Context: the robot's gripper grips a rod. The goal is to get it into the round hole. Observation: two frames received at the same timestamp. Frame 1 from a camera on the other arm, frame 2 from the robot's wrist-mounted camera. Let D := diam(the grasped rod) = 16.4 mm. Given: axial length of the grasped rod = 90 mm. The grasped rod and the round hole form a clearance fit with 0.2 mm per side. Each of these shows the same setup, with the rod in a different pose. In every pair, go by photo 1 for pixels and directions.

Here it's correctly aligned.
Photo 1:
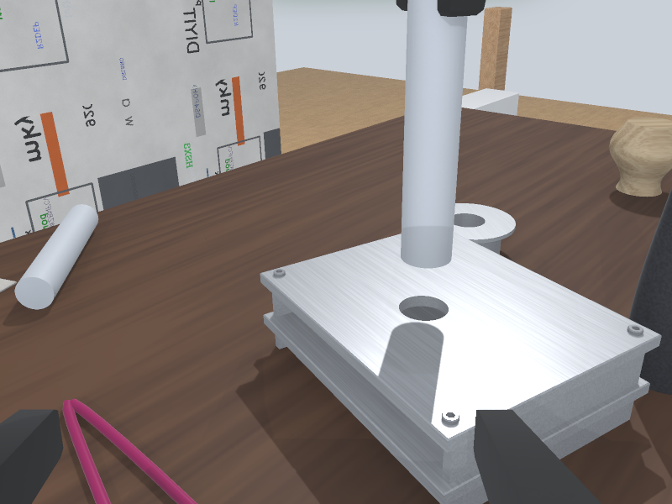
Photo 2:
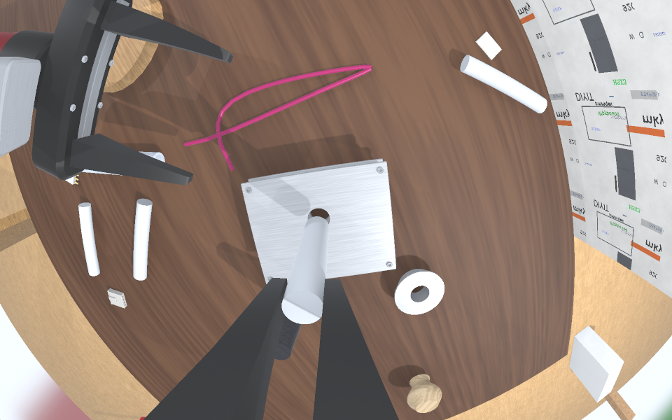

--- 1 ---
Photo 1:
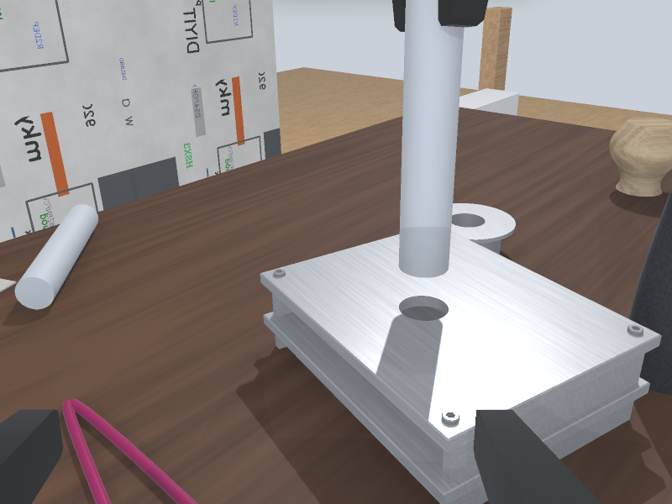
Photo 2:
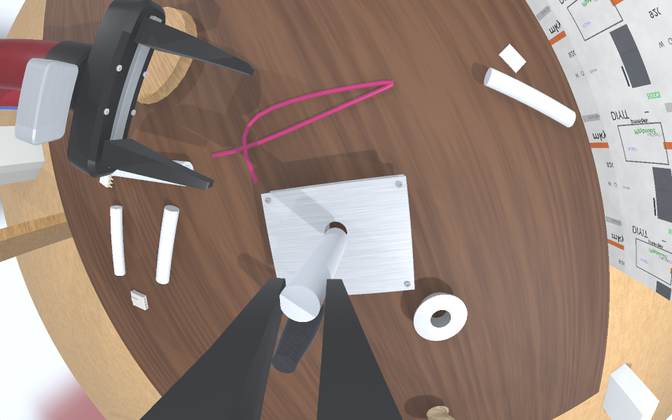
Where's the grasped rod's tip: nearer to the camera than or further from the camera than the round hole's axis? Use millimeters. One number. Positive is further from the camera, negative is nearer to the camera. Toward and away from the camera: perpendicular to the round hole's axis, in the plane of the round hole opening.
+2.2
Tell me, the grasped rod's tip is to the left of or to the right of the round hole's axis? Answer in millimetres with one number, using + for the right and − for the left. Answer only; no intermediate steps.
-0.6
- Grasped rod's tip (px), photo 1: [423, 266]
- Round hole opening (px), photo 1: [423, 307]
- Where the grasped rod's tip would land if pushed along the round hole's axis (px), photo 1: [421, 304]

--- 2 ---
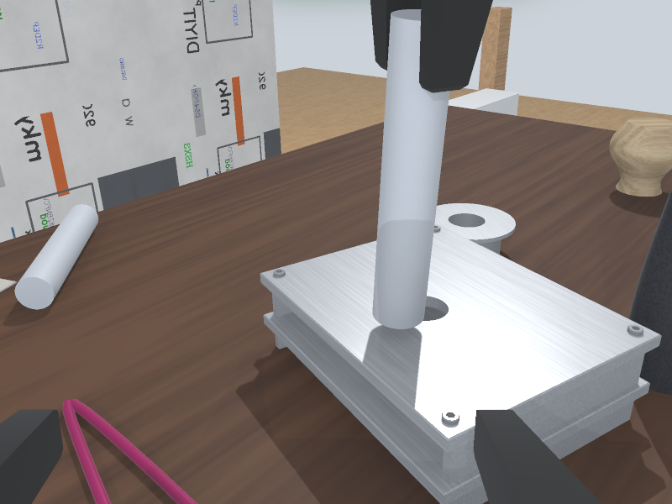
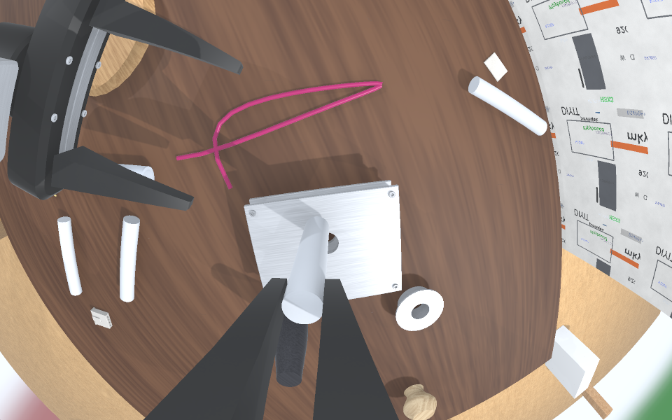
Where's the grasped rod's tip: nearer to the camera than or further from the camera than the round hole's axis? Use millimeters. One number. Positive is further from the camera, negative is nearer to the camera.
-13.3
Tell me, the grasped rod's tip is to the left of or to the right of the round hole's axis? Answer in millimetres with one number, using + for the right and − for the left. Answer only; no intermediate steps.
-8.2
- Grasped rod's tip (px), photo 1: [398, 313]
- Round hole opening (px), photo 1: [423, 307]
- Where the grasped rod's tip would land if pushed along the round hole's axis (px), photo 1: [397, 327]
